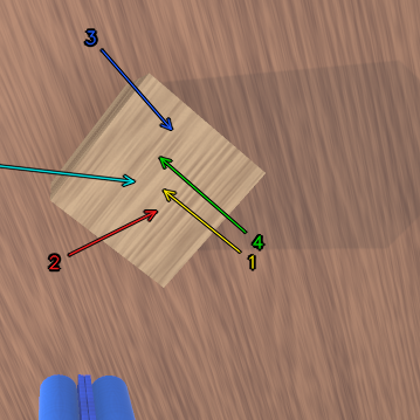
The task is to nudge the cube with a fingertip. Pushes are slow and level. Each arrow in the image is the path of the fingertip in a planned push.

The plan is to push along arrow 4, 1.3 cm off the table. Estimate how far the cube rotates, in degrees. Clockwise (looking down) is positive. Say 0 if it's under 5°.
-23
